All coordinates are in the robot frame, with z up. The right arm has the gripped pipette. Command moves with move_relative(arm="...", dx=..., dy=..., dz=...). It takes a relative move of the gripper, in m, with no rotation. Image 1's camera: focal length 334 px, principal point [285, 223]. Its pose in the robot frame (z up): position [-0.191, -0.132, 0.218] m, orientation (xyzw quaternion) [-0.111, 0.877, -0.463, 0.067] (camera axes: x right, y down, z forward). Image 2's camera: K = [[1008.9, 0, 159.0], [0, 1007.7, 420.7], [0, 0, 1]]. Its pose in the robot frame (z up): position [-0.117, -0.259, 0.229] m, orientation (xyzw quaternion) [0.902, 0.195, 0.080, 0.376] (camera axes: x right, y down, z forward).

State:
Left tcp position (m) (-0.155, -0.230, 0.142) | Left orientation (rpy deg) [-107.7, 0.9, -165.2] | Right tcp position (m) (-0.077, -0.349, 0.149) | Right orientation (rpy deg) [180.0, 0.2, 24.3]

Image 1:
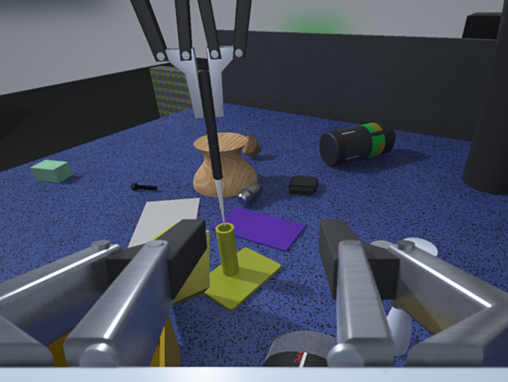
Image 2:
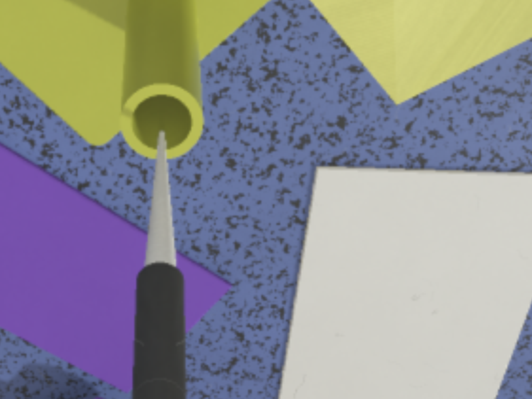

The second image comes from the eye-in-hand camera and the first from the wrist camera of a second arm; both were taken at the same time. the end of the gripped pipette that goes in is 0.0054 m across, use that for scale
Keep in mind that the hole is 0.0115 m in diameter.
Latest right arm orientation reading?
[180.0, 0.2, 24.3]
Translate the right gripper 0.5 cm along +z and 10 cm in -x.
move_relative(arm="right", dx=-0.100, dy=0.000, dz=0.005)
